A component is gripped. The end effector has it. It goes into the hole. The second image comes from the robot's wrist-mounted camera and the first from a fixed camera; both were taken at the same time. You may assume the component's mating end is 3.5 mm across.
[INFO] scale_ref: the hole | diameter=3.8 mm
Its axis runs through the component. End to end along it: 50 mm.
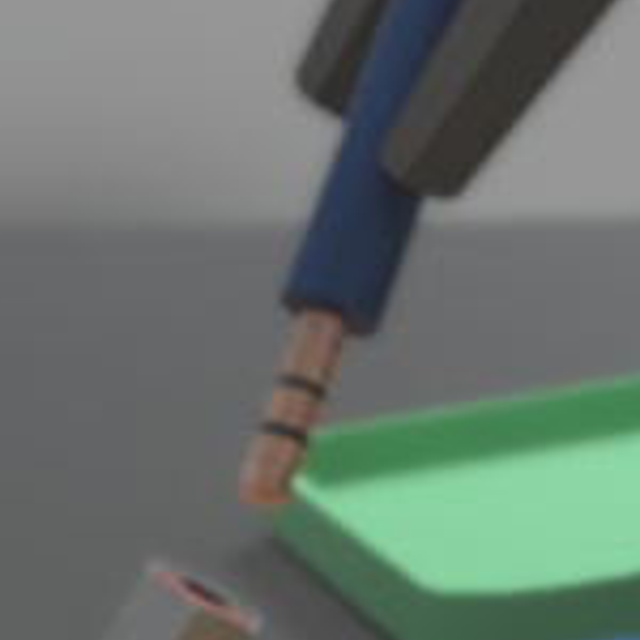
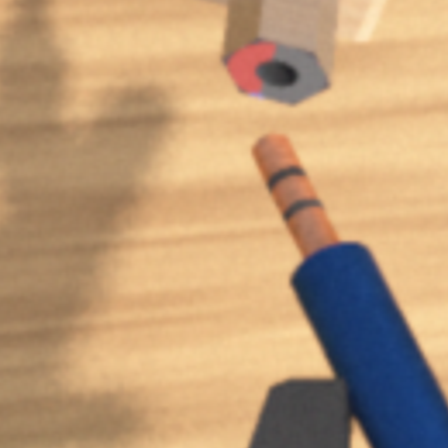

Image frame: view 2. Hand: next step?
Tilt the component's back end 26 degrees left and 8 degrees to the far side, pivoting on its tip. Then guide it straight in.
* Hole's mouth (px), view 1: (204,594)
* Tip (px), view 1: (260,500)
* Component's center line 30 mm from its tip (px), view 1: (403,113)
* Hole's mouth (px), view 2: (277,73)
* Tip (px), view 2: (268,143)
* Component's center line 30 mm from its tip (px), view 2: (410,427)
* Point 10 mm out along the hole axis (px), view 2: (266,169)
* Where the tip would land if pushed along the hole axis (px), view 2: (276,72)
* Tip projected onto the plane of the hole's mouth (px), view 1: (203,594)
